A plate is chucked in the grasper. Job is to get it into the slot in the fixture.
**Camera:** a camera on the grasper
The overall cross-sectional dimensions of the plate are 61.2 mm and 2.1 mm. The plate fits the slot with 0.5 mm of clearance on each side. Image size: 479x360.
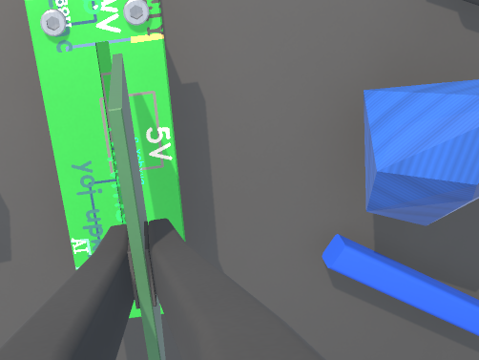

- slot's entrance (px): [120, 170]
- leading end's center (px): [137, 188]
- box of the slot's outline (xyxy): [95, 40, 142, 279]
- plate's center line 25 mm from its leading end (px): [140, 227]
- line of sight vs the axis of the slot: 22 deg
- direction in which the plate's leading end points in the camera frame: [-0.03, -0.38, 0.92]
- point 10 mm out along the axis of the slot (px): [121, 186]
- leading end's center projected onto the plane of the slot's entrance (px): [136, 170]
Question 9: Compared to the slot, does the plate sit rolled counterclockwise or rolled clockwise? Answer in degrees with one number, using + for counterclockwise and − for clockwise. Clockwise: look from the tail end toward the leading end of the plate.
1
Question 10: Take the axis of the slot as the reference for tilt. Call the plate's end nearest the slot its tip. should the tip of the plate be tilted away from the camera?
no
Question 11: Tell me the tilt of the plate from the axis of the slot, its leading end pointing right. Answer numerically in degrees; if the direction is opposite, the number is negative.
1
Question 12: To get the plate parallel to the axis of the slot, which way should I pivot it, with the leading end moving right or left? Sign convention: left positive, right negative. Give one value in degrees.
1
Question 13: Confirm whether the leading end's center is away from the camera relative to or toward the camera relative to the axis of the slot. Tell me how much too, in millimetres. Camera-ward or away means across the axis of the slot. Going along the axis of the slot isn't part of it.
0.5 mm away
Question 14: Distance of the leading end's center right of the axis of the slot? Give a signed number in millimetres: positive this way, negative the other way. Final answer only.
3.8
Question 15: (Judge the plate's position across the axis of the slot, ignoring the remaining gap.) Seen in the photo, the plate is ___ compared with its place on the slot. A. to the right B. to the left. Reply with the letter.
A
